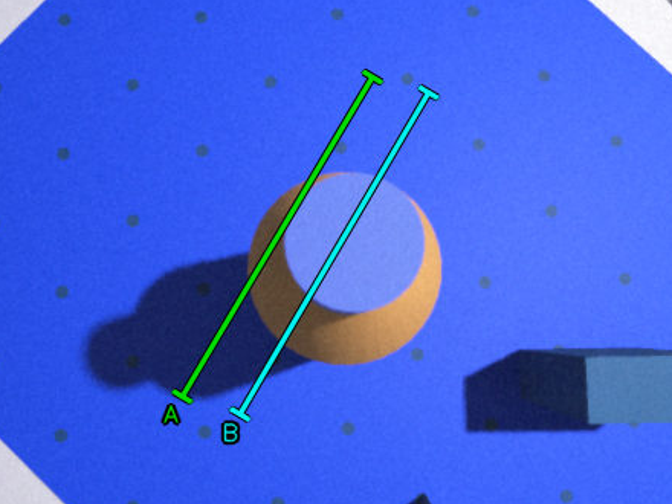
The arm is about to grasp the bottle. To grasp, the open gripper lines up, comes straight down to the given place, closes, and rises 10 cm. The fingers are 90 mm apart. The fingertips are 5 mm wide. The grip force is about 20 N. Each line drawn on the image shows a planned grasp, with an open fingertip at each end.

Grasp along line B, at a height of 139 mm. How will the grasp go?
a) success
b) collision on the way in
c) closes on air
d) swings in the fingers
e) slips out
a
